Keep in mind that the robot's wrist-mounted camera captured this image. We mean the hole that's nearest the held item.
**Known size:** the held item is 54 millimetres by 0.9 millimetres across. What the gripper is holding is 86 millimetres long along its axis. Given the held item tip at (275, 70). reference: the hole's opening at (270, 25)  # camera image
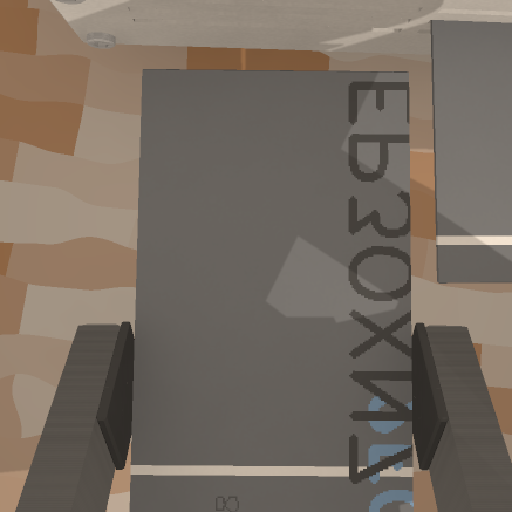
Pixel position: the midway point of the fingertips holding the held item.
(272, 349)
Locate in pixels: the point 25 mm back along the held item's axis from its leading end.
(274, 193)
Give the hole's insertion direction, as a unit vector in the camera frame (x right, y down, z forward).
[0.00, -0.99, 0.10]
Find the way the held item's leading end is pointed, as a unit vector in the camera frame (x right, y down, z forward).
[0.01, -1.00, 0.08]
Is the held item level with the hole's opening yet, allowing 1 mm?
no
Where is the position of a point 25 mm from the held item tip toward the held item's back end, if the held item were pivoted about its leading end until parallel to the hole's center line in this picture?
(275, 193)
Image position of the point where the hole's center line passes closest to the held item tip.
(270, 71)
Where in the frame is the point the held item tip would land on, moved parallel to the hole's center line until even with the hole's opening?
(276, 24)
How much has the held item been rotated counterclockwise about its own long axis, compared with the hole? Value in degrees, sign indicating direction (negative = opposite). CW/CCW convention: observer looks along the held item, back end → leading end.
5
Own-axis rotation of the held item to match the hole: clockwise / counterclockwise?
clockwise
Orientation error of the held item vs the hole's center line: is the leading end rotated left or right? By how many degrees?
0°
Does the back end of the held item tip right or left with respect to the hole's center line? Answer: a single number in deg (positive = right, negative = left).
0
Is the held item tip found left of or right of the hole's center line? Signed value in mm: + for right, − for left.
1
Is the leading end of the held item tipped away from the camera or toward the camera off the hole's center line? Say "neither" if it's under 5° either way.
neither
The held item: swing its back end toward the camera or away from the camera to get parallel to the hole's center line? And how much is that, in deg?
1° toward
